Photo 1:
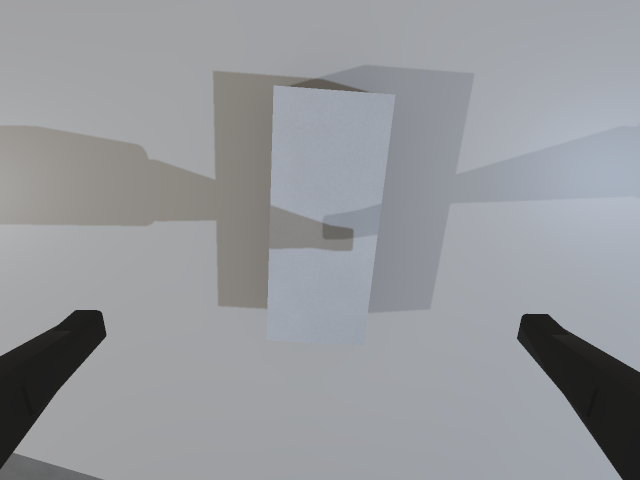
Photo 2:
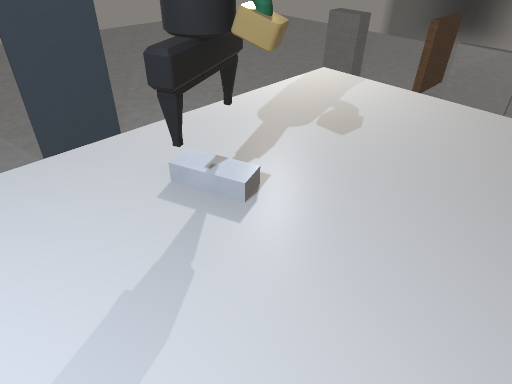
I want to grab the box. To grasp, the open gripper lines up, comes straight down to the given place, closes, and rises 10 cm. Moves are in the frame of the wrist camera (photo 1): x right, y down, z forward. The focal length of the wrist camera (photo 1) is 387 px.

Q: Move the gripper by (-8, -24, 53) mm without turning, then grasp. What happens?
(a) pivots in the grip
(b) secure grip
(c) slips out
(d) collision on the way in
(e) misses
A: b

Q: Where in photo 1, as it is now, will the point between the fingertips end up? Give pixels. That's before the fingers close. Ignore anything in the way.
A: (294, 231)

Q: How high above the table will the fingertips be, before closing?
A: 12 mm

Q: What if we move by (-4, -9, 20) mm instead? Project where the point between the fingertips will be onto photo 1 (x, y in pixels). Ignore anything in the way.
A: (301, 279)

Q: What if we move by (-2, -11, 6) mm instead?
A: (307, 279)
